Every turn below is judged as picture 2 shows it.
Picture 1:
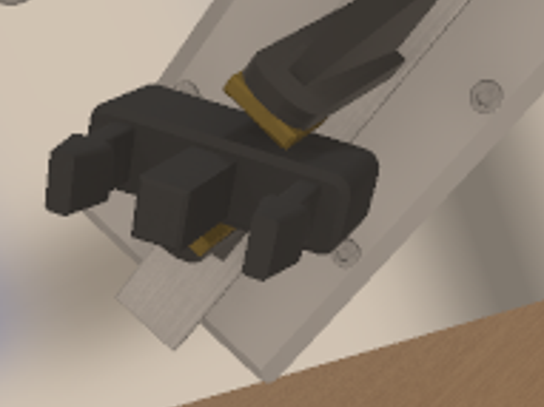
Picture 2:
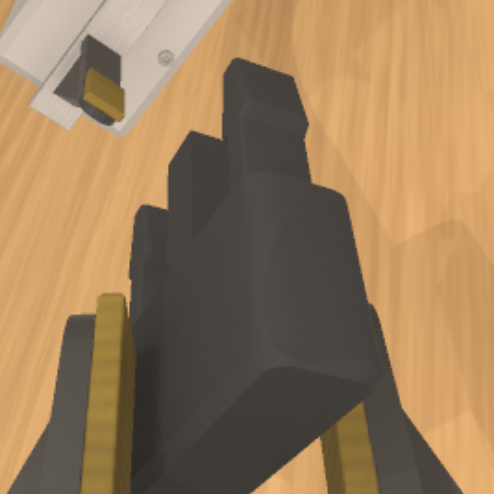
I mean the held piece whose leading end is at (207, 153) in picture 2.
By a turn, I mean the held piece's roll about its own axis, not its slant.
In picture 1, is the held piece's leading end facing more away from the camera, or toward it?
toward

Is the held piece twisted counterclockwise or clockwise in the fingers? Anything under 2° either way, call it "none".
clockwise

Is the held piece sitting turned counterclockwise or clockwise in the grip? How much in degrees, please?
27.2° clockwise
